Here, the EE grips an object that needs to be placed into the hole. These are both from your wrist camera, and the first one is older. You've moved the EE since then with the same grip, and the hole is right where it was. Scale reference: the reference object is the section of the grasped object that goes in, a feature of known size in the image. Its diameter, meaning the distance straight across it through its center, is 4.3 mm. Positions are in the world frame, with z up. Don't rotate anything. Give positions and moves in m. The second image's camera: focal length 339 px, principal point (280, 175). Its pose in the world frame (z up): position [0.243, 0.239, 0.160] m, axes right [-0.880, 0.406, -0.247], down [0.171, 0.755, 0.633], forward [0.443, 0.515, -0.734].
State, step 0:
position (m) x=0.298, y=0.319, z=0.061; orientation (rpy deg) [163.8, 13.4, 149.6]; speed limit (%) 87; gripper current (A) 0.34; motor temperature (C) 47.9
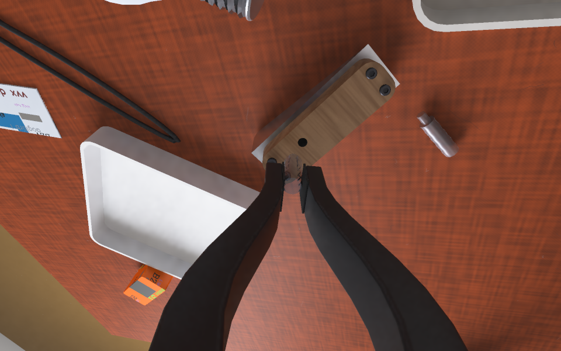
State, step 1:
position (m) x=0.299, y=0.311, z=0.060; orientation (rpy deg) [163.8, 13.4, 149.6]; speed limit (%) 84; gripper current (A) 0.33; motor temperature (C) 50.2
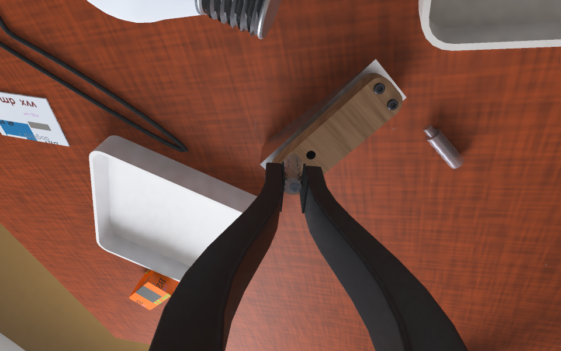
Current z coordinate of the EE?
0.060
